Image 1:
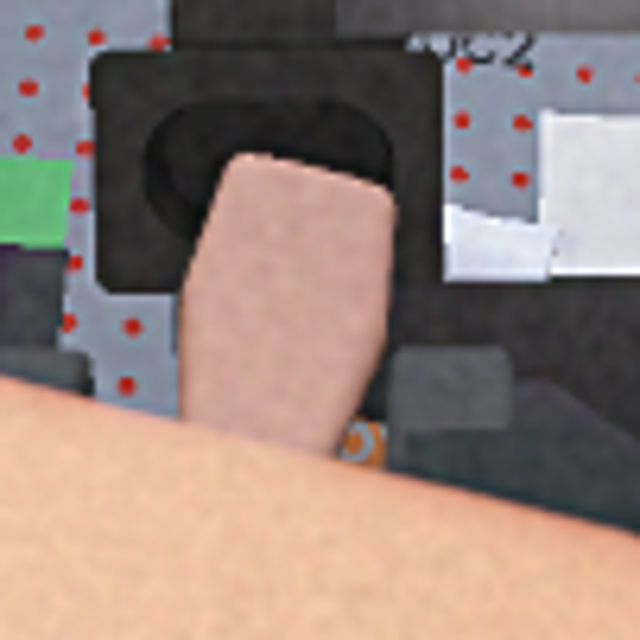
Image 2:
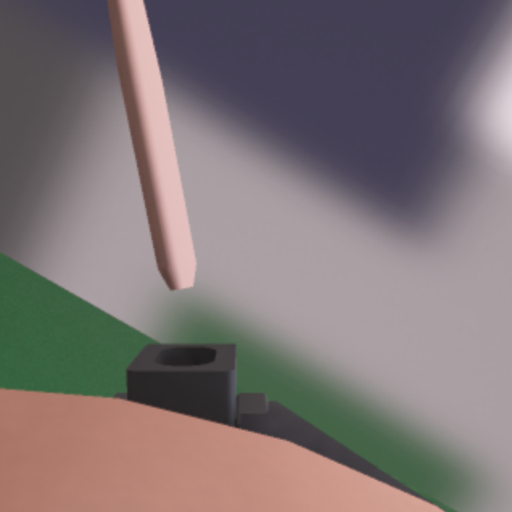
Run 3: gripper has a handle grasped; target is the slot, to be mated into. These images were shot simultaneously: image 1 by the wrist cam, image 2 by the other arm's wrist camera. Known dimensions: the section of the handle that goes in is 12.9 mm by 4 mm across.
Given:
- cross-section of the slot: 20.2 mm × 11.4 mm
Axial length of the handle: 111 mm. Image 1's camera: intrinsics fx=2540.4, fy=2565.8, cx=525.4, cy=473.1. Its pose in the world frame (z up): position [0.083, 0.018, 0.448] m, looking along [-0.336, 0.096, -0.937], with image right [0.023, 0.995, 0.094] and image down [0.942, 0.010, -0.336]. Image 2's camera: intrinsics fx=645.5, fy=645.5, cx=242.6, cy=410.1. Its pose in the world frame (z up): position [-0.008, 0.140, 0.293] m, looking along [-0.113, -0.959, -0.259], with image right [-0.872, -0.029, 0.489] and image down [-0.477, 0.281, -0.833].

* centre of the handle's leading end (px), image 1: [312, 183]
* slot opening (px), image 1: [269, 171]
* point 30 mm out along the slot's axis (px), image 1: [261, 195]
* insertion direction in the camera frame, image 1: [-0.08, -0.17, 0.98]
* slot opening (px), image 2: [186, 355]
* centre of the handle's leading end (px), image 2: [181, 288]
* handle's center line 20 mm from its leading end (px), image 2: [159, 175]
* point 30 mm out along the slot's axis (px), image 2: [182, 193]
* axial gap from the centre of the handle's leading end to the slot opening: 13 mm
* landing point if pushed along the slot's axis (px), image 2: [183, 359]
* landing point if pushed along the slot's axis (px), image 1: [312, 174]
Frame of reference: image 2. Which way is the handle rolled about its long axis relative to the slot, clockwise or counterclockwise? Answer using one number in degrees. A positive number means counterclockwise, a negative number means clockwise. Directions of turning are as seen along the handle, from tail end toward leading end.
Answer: -14
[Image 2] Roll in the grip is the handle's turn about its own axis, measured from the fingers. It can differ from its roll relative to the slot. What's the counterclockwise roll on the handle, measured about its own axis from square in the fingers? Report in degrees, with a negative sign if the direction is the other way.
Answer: -14
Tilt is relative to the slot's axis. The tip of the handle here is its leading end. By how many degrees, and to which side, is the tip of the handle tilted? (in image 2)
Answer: 10° to the right
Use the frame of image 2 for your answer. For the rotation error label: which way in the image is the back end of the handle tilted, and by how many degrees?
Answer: Left, 10°
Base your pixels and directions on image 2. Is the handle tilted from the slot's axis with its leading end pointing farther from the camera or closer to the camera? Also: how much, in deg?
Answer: 4° closer
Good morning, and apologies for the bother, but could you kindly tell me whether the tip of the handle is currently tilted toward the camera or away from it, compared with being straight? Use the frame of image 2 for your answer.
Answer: Toward
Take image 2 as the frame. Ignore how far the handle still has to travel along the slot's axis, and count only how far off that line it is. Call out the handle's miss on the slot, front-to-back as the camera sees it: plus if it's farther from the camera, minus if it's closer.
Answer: -3 mm
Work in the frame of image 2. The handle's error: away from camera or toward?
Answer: Toward the camera.
